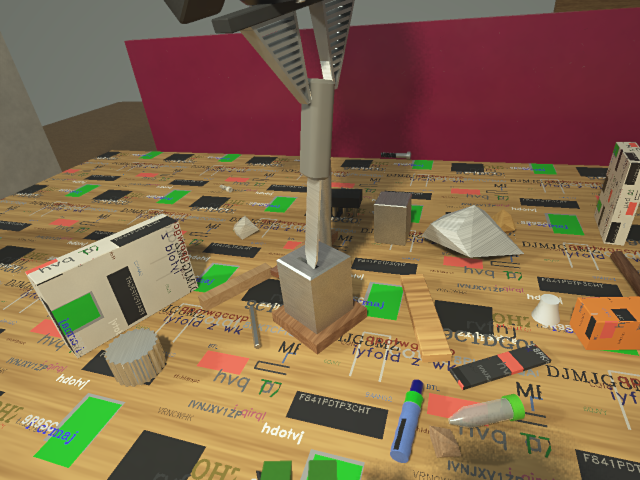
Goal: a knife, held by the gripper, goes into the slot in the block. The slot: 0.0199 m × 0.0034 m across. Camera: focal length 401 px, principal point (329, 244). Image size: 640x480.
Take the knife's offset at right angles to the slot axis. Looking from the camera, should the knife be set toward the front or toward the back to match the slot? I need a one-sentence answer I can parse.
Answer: It should be set toward the back.

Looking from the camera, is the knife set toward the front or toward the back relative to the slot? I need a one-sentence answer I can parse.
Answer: It is set toward the front.

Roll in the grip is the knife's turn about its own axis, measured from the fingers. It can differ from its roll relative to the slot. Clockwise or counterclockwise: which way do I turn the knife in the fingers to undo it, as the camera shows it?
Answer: counterclockwise

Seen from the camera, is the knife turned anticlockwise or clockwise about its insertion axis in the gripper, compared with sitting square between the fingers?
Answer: Clockwise

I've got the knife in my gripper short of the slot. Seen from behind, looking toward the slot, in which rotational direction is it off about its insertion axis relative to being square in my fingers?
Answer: Clockwise

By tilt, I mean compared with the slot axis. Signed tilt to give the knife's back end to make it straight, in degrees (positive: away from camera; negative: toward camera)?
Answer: -7°

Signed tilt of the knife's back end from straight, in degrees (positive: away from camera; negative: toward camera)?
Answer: +7°

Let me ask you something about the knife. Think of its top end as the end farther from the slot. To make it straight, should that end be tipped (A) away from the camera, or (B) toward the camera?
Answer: B

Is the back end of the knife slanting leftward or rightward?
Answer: It slants rightward.

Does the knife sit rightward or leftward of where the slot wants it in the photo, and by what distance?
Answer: Rightward, 2 mm

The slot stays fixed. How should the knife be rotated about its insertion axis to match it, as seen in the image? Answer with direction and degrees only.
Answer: counterclockwise 16 degrees
